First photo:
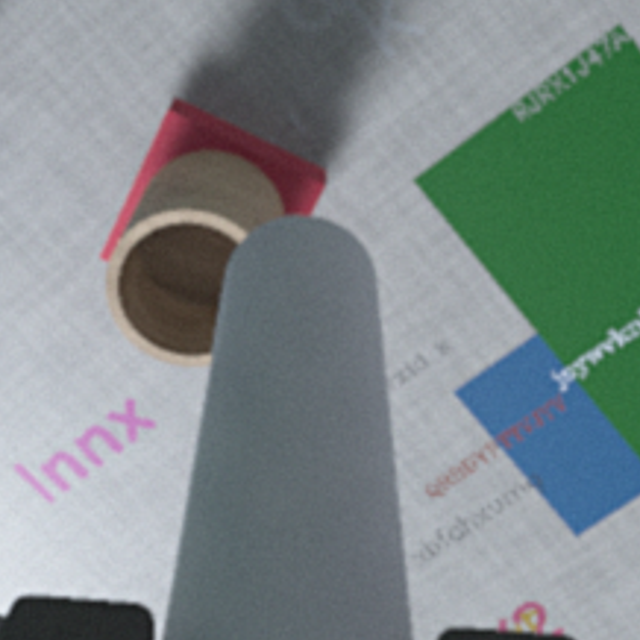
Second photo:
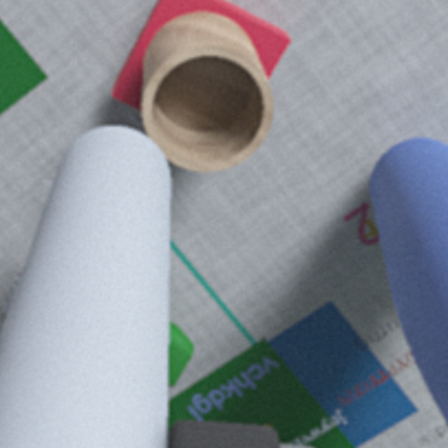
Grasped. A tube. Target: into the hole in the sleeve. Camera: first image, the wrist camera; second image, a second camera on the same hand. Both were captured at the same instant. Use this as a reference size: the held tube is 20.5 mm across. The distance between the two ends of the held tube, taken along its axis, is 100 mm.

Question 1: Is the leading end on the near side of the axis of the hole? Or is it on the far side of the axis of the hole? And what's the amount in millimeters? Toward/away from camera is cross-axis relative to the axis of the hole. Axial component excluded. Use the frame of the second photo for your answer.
6.9 mm to the far side

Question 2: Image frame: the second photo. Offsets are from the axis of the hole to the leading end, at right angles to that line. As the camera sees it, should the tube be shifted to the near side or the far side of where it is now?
the near side

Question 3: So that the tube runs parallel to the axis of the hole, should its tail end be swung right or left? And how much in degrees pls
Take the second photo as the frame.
1.4° right

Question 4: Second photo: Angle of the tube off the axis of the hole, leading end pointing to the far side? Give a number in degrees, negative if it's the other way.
1.3

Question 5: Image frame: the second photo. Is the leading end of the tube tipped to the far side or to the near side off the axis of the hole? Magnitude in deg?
1.3° to the far side

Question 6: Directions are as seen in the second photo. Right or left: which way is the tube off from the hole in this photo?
It's off to the left.

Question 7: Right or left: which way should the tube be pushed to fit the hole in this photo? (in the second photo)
It should be pushed to the right.
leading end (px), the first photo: (301, 286)
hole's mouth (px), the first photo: (189, 290)
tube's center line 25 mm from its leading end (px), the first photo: (298, 369)
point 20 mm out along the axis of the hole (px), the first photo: (171, 345)
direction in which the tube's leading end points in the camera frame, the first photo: [-0.01, -0.39, 0.92]
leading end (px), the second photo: (113, 180)
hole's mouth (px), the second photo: (207, 110)
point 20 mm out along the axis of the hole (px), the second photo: (214, 143)
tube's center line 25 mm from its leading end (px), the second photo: (104, 235)
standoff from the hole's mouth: 18.3 mm
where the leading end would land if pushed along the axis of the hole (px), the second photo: (116, 147)
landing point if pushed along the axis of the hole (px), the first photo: (306, 241)

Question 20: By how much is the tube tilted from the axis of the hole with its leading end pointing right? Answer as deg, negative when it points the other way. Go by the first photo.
-1.7

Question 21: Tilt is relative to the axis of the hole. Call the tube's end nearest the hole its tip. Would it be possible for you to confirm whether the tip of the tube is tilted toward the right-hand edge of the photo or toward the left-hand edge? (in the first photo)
It is tilted toward the left-hand edge.

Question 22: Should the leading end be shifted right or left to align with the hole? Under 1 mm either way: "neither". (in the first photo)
left

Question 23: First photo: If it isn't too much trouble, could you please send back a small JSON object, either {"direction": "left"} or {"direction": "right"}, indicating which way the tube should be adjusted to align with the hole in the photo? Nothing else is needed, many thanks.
{"direction": "left"}
